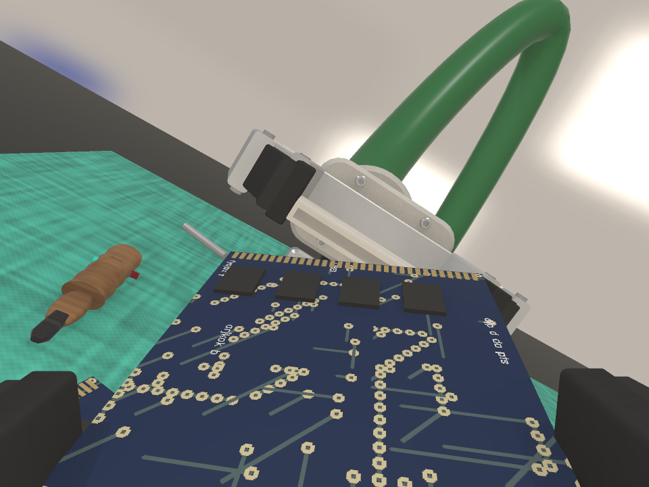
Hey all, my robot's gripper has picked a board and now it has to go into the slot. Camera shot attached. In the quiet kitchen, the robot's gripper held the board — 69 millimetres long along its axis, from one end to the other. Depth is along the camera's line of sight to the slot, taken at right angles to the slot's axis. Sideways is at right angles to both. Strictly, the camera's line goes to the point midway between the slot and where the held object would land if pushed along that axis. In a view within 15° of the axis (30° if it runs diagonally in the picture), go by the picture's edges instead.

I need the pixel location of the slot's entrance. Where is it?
[396, 275]
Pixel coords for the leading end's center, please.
[352, 264]
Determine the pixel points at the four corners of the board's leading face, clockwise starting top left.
[235, 251], [477, 273], [475, 278], [235, 256]
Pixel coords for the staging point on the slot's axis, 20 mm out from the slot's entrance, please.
[411, 298]
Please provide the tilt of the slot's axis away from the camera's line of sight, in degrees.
18°
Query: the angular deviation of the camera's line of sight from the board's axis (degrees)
27°
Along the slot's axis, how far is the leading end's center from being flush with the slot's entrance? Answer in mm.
7.2 mm
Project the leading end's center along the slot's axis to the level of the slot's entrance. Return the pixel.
[350, 258]
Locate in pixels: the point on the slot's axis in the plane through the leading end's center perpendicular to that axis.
[401, 283]
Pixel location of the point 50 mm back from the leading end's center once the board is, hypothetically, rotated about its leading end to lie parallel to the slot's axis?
[375, 346]
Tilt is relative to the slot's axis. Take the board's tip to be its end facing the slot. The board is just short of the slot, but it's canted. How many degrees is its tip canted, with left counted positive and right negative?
-13°
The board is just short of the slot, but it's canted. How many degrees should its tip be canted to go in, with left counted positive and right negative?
+13°
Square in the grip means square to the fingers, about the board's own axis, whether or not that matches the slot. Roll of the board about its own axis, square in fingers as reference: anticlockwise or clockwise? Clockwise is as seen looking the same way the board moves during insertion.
clockwise
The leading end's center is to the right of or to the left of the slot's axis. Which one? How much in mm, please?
left, 9.6 mm
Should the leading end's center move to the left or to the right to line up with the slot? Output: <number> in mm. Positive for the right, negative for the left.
9.6
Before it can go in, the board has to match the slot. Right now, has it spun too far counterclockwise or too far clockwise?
counterclockwise
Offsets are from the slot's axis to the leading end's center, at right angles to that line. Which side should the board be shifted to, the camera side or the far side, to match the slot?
The far side, 10.3 mm.
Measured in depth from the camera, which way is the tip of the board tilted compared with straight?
Toward the camera
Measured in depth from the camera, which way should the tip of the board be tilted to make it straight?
Away from the camera
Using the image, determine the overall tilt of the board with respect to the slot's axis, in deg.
15°
